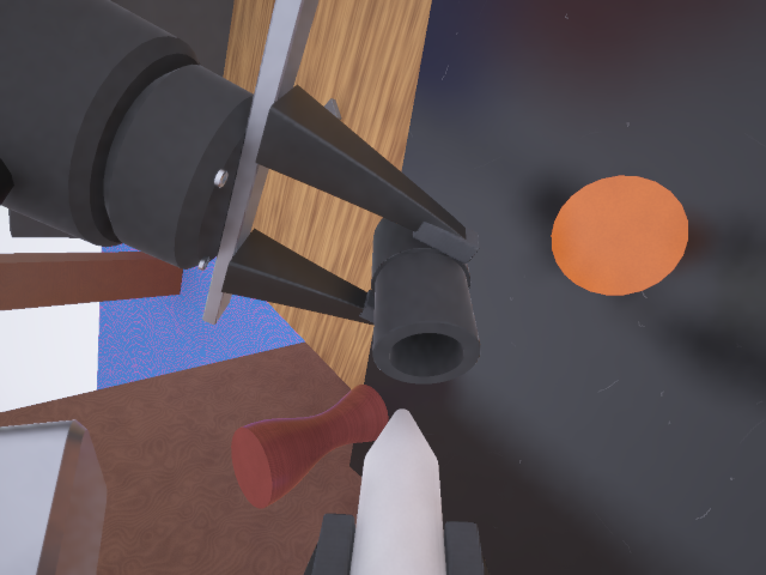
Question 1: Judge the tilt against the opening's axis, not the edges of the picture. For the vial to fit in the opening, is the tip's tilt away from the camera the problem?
Yes
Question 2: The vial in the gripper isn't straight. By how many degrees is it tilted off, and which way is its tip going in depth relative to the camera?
17°, tip away from the camera
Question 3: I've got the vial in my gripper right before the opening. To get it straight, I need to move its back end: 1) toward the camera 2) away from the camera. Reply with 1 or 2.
2
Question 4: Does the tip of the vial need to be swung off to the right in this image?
No.
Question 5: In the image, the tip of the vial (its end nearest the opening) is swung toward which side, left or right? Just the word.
right
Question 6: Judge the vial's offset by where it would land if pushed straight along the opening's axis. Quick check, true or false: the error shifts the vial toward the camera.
False
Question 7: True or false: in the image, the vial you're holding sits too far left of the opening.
True
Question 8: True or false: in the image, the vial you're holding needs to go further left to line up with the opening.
False
